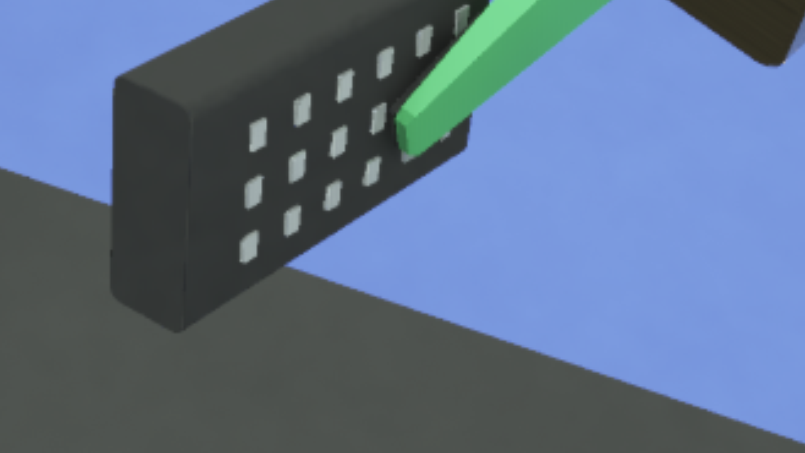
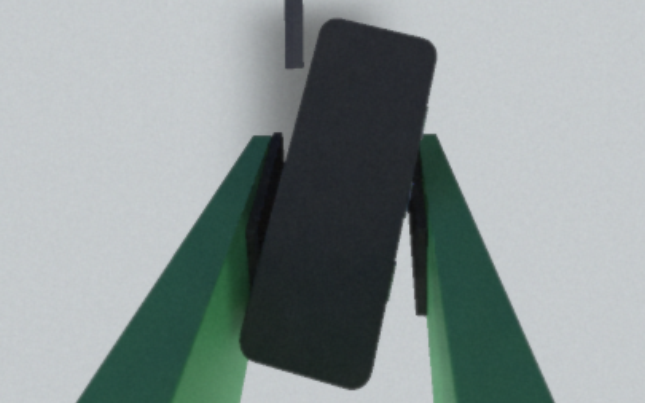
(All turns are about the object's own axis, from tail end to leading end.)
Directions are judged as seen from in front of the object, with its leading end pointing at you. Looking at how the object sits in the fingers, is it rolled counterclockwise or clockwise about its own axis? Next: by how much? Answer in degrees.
Counterclockwise, 14 degrees
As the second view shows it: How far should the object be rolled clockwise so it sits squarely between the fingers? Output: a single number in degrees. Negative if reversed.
-14
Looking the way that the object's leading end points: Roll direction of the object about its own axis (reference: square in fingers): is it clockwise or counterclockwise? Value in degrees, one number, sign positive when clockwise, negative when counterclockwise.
14
